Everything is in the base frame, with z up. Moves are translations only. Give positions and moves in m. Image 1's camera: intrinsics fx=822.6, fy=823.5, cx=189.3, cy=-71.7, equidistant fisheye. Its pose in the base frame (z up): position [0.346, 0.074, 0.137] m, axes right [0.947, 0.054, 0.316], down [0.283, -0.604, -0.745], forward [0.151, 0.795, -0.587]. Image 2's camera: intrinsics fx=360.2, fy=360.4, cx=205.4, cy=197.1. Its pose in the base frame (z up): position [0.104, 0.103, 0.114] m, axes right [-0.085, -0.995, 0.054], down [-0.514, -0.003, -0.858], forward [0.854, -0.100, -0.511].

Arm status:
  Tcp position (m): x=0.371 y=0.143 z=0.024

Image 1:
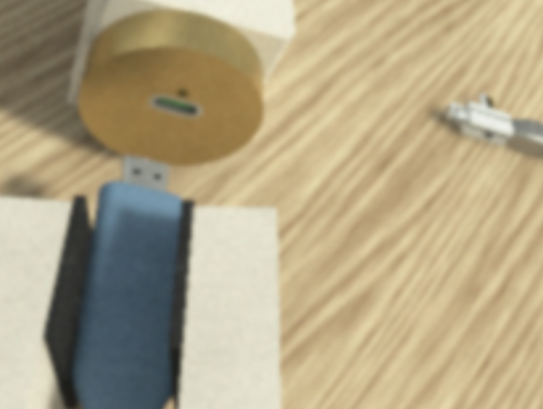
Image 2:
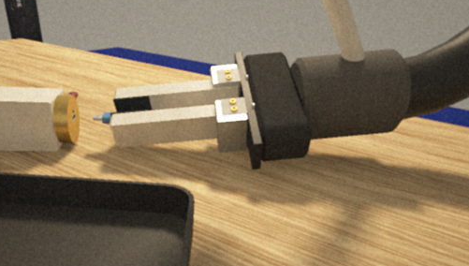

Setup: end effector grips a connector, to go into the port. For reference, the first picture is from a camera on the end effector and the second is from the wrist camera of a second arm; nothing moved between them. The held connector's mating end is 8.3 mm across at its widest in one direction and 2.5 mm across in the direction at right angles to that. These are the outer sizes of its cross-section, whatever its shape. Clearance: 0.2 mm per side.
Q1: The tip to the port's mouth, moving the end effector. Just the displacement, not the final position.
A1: x=0.005 y=0.016 z=-0.001
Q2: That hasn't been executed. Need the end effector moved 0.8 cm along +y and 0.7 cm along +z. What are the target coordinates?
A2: x=0.371 y=0.151 z=0.031
